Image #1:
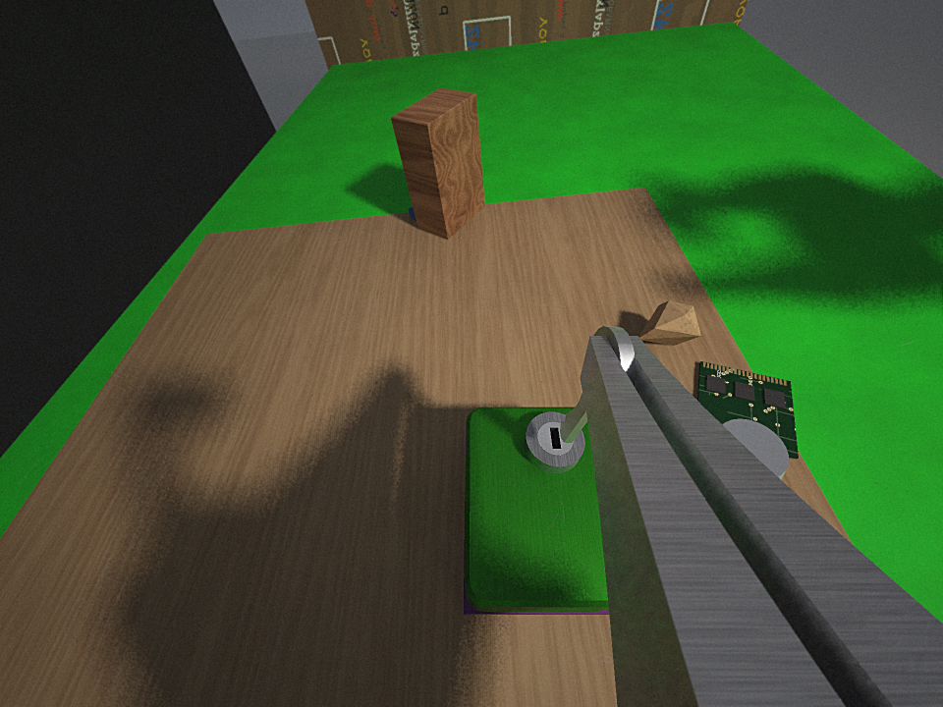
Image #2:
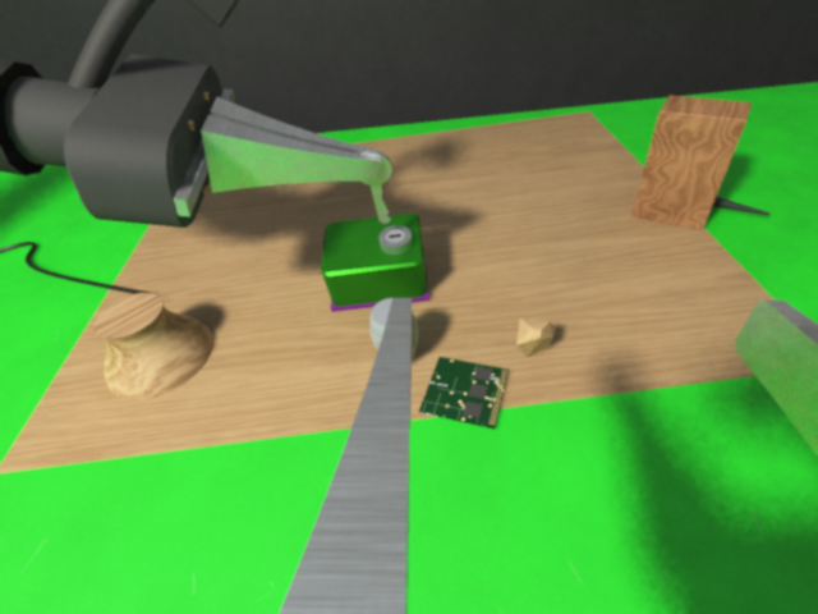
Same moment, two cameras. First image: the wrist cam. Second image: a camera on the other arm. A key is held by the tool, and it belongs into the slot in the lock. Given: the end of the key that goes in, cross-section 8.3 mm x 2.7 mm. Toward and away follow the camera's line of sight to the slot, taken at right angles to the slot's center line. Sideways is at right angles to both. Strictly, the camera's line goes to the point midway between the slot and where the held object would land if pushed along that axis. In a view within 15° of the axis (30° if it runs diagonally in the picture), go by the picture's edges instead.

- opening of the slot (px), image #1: (555, 438)
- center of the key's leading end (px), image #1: (563, 434)
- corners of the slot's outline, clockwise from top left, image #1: (549, 427), (558, 427), (561, 448), (552, 448)
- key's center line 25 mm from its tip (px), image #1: (585, 403)
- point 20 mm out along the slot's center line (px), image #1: (565, 414)
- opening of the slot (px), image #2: (395, 236)
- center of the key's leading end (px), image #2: (385, 222)
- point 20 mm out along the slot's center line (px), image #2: (391, 213)
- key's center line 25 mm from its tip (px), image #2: (379, 193)
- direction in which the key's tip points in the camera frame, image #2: [0.12, 0.58, 0.81]
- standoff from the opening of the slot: 0.013 m
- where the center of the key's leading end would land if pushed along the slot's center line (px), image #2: (388, 236)
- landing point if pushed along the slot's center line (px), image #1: (557, 449)
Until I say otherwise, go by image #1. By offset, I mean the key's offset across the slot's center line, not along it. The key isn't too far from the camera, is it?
No, it isn't.
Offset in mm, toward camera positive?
4 mm
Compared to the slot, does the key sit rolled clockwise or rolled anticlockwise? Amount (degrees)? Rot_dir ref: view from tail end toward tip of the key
0 degrees
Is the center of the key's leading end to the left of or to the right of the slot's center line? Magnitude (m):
0.002 m right
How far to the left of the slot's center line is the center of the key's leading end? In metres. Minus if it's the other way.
-0.002
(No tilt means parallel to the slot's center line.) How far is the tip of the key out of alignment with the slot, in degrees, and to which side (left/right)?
4 degrees, left
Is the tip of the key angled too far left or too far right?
Too far left
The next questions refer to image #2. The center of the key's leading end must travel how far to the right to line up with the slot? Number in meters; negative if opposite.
+0.005
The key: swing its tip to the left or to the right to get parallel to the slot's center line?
left
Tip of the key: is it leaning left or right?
Right.
